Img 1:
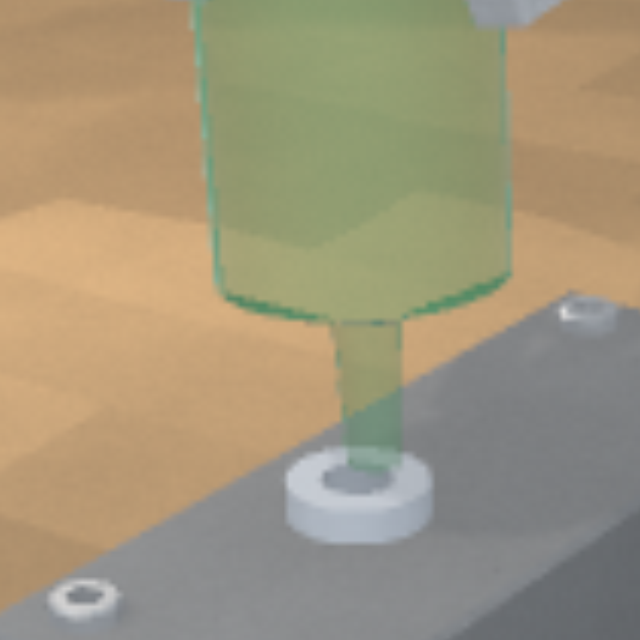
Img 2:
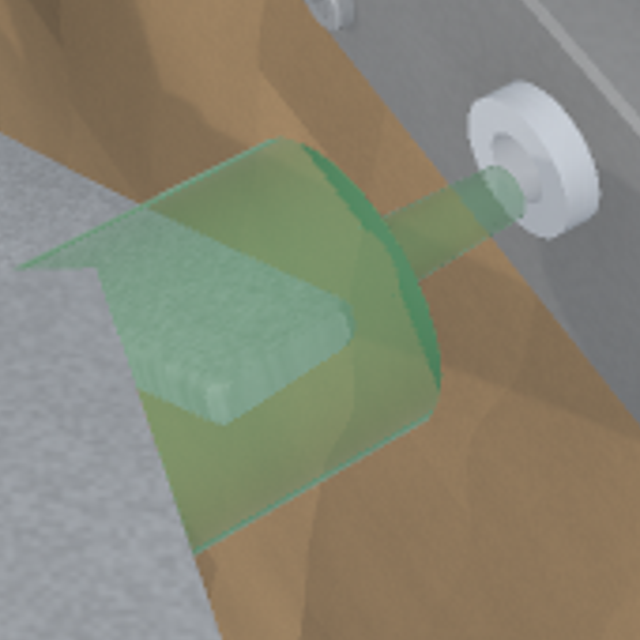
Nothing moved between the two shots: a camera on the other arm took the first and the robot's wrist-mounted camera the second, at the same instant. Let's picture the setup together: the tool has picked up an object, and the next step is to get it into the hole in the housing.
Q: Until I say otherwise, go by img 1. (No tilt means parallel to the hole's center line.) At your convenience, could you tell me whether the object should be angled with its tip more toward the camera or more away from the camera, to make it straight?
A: Away
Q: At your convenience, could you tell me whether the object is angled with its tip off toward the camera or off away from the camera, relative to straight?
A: Toward
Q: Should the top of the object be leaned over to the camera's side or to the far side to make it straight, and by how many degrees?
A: To the camera's side, 4 degrees.
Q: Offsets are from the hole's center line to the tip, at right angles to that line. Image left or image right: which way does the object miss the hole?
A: Image right
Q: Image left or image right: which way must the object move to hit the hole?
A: Image left
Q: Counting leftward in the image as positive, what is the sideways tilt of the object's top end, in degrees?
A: 2°
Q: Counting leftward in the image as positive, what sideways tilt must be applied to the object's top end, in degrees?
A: -2°
